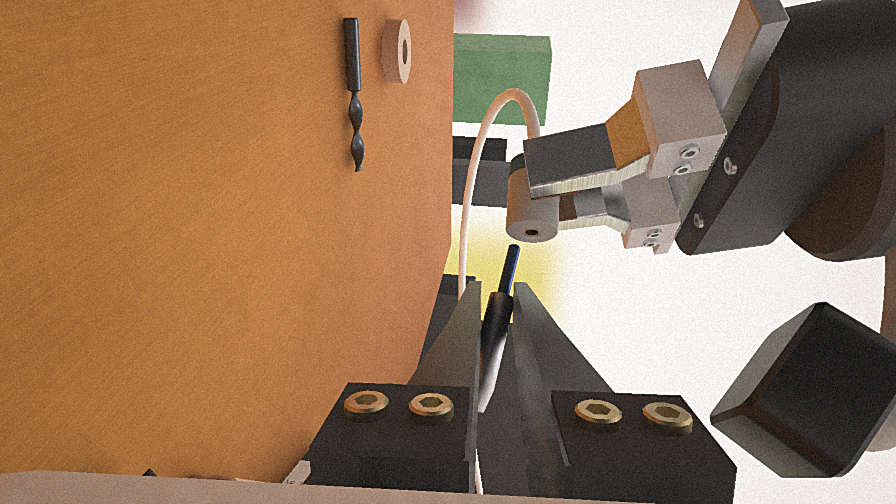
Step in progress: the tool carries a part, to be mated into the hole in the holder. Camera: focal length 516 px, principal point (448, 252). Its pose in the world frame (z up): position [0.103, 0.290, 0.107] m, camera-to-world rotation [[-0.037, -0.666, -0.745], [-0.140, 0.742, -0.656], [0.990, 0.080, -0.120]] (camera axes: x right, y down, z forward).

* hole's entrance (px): (531, 232)
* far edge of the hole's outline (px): (531, 235)

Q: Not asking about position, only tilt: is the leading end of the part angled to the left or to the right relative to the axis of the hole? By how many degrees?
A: 10° right

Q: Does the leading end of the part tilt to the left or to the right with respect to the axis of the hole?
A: right

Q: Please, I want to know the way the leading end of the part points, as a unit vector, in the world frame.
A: [0.34, -0.93, 0.15]

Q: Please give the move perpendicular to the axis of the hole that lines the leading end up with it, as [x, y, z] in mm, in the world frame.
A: [6.8, 2.1, 4.9]
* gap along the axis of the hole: 2 mm

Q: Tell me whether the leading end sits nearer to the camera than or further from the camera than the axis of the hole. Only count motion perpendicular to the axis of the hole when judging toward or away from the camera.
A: further

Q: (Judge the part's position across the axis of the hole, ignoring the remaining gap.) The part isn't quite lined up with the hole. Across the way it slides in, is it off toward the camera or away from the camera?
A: away
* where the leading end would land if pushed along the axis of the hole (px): (515, 240)

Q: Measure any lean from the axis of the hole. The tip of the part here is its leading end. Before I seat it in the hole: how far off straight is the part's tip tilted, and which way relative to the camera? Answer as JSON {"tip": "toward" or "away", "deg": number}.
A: {"tip": "toward", "deg": 2}

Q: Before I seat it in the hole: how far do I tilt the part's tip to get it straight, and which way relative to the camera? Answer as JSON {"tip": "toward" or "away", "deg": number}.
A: {"tip": "away", "deg": 2}

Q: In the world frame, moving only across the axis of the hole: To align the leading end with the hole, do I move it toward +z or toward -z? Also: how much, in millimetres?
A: 5 mm +z
